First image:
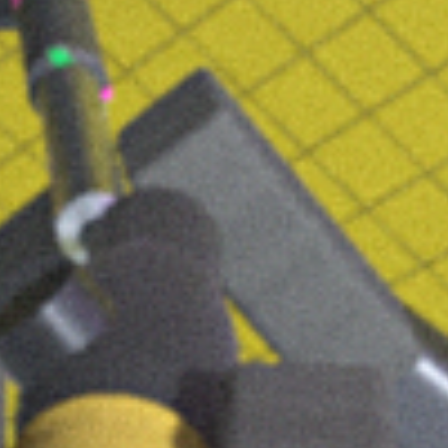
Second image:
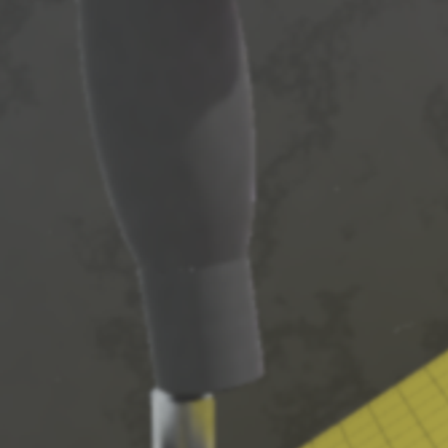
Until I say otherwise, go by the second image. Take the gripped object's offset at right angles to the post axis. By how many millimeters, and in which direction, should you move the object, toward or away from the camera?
4 mm away from the camera

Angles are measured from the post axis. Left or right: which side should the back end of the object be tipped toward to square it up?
Right

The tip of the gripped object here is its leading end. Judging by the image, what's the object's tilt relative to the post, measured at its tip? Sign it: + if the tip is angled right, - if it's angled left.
7°

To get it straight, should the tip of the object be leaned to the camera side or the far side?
Lean it 6° to the far side.

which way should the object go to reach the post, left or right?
left
